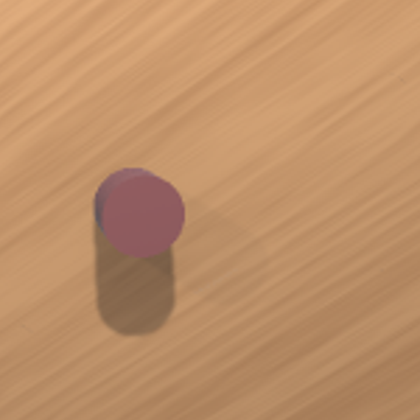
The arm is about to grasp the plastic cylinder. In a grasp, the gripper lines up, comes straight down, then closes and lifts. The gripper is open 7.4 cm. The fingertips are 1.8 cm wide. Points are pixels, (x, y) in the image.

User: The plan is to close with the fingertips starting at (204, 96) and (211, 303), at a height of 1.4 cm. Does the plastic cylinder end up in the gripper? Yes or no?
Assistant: No
